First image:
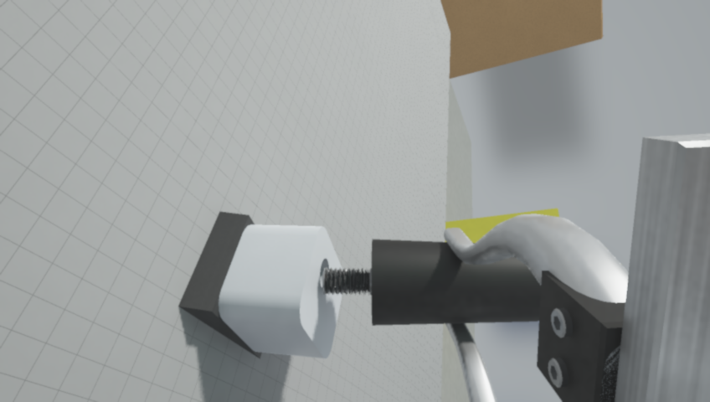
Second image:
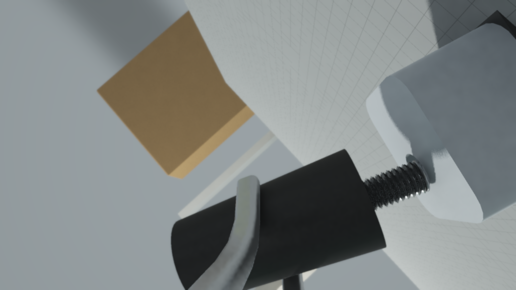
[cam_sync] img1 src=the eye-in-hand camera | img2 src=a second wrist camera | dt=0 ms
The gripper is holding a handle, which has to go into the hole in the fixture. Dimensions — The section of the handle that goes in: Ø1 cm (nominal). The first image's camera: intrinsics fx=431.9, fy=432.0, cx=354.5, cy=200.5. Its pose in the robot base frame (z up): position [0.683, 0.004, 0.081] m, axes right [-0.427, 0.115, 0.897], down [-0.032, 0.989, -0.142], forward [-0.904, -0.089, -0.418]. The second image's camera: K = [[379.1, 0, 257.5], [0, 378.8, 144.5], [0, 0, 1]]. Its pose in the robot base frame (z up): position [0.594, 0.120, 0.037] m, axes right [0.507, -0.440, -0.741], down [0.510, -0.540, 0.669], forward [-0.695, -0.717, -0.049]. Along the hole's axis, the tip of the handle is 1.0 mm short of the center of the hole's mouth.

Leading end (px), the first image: (324, 281)
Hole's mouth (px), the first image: (324, 273)
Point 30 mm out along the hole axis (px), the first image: (406, 277)
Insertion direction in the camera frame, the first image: [-0.97, -0.01, 0.24]
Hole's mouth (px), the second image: (417, 170)
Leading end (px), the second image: (422, 175)
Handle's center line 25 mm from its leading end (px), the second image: (339, 206)
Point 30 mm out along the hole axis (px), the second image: (328, 218)
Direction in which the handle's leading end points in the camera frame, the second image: [0.92, -0.37, -0.12]
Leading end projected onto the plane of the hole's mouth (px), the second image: (425, 173)
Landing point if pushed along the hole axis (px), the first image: (321, 280)
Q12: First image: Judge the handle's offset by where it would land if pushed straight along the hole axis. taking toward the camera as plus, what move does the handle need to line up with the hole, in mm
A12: -3.2 mm
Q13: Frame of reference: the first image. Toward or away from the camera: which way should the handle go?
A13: Away from the camera
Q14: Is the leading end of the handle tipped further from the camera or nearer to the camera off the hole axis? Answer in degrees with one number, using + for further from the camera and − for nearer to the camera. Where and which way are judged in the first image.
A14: -10
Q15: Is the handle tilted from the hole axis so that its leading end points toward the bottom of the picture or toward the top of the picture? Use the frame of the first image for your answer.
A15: Down
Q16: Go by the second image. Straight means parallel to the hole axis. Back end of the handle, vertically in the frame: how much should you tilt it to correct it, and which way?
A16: 8°, down
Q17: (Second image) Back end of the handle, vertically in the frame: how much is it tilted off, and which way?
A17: 8°, up
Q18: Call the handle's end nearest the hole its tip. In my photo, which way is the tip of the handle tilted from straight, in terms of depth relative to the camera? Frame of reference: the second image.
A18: Toward the camera
